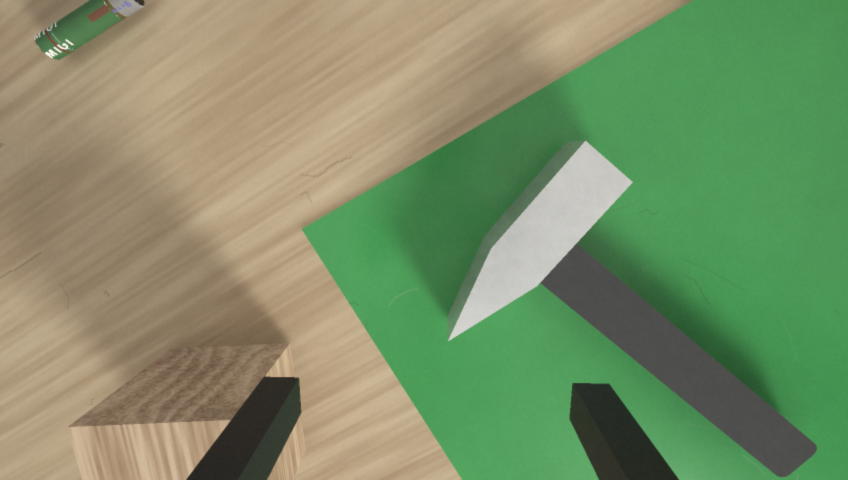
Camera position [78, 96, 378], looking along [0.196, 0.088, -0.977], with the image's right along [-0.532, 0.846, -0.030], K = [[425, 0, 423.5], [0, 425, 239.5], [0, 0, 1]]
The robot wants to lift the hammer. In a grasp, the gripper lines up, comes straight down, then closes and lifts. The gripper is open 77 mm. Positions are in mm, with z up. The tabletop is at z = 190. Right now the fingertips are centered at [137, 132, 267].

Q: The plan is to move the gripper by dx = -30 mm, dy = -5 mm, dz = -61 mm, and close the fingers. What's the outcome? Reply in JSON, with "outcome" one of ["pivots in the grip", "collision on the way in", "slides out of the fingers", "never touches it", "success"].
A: {"outcome": "collision on the way in"}

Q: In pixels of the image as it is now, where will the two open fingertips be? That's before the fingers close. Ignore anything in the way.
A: [372, 249] and [558, 251]

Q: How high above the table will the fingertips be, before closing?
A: 16 mm

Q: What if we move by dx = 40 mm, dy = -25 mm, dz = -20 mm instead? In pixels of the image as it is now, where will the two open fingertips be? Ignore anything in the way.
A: [203, 411] and [423, 416]

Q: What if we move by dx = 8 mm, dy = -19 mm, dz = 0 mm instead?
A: [233, 380] and [499, 386]

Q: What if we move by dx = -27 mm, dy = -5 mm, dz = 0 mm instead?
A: [333, 310] and [614, 314]

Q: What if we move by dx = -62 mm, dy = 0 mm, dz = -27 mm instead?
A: [418, 201] and [660, 203]

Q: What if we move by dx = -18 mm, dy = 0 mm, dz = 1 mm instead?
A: [331, 345] and [610, 350]

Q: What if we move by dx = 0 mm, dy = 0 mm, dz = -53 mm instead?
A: [342, 319] and [529, 322]

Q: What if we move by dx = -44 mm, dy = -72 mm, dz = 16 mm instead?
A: [86, 116] and [439, 117]
